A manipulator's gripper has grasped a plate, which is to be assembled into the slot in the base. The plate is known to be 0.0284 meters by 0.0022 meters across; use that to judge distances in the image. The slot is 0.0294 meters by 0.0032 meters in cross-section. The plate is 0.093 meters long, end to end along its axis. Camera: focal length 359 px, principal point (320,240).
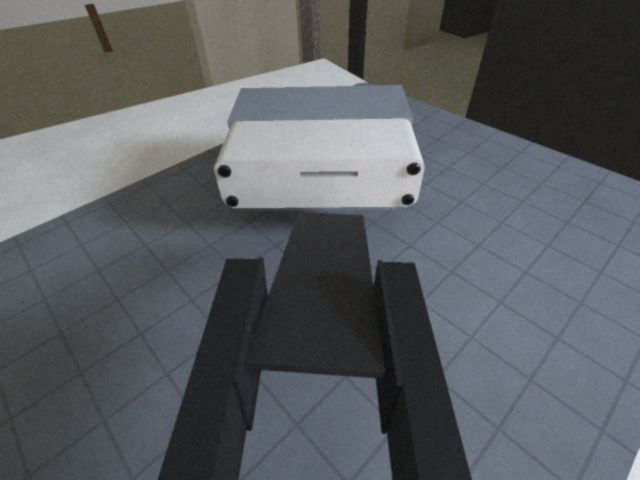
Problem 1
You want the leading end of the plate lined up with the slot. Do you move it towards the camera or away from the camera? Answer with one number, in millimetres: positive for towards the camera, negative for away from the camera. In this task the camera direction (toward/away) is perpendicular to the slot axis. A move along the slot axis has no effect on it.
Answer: -0.8
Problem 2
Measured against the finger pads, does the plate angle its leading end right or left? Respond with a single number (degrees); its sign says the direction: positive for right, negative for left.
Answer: 3
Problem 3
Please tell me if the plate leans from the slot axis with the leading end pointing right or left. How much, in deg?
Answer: right, 2°
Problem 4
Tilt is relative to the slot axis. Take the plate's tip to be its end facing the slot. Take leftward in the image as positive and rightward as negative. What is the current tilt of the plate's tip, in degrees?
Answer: -2°
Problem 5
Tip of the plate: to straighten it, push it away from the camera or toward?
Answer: Toward
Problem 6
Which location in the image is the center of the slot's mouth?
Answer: (328,174)
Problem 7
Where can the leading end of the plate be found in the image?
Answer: (330,215)
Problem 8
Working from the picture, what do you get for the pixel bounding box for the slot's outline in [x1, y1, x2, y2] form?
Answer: [299, 171, 358, 177]
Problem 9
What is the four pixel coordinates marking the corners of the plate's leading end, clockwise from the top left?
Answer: (298,211), (363,214), (363,219), (298,216)
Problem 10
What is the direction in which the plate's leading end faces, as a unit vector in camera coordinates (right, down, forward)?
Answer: [0.06, -0.40, 0.92]
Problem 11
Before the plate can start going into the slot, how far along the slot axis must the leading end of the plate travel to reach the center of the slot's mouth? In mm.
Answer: 32.2 mm
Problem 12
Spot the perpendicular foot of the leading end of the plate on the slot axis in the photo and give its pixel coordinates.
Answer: (328,217)
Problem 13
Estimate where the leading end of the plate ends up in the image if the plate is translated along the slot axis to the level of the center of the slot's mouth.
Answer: (330,172)
